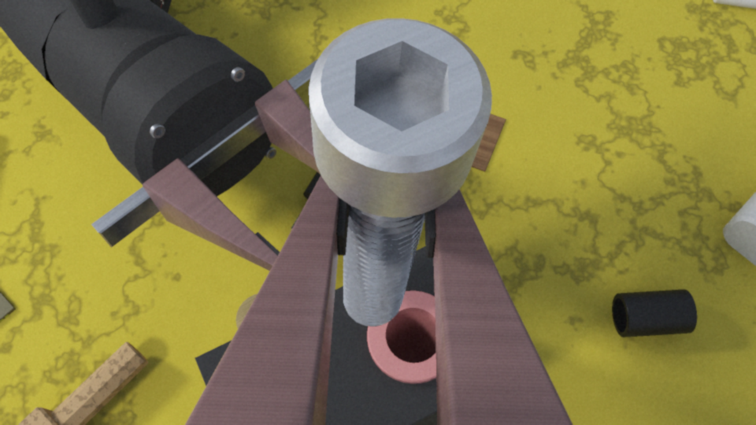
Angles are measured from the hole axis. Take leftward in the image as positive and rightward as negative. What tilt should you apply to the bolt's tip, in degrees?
-3°

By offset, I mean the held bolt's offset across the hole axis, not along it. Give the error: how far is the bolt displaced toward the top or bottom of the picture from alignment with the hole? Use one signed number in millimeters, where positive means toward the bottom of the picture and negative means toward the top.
-5 mm

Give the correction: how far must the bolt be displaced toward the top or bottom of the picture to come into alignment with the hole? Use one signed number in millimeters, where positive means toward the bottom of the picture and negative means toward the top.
+5 mm

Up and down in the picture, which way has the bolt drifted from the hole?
Up

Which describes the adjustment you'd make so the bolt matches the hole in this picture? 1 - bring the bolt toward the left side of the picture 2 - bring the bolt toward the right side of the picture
2

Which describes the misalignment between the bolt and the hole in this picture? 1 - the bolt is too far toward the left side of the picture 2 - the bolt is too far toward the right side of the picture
1

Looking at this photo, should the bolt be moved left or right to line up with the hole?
It should be moved right.
